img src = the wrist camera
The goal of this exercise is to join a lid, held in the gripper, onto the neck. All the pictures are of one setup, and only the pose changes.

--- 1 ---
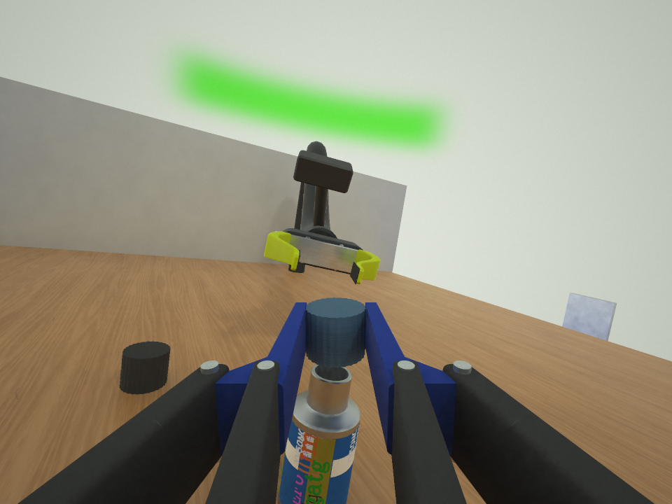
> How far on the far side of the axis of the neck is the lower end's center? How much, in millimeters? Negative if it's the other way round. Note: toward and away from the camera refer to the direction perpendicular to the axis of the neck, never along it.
-5.0

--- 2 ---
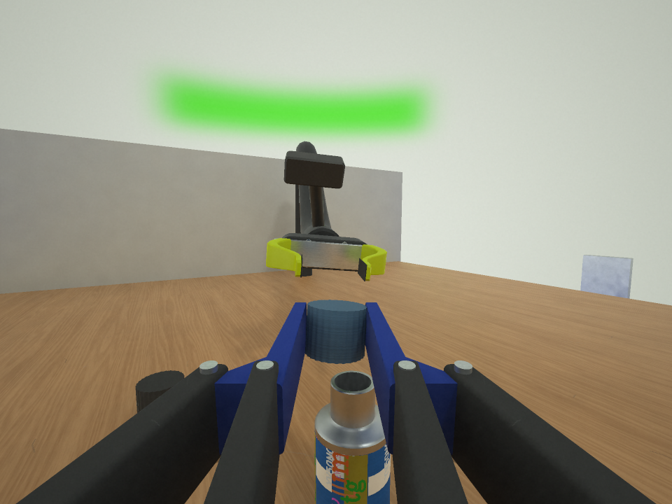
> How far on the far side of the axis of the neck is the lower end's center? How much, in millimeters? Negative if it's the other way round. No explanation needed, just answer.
4.1

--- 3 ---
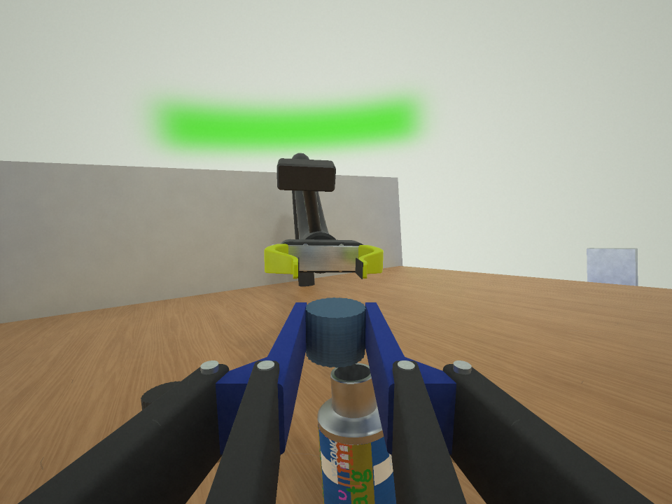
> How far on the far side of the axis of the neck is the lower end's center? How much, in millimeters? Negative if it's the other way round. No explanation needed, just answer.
4.6

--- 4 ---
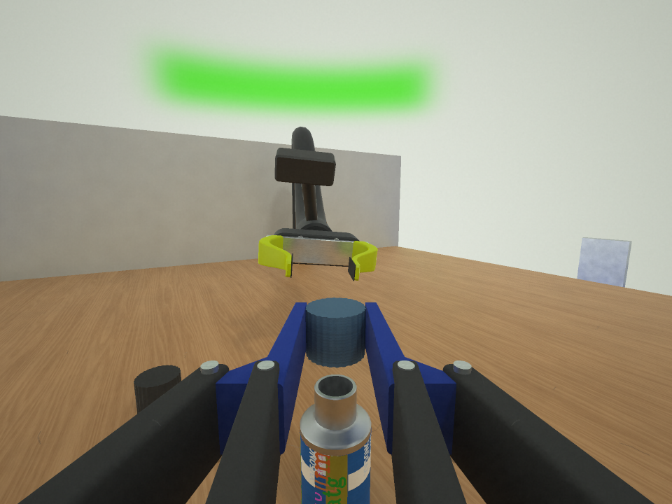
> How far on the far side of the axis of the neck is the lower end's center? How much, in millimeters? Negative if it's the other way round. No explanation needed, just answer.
0.0
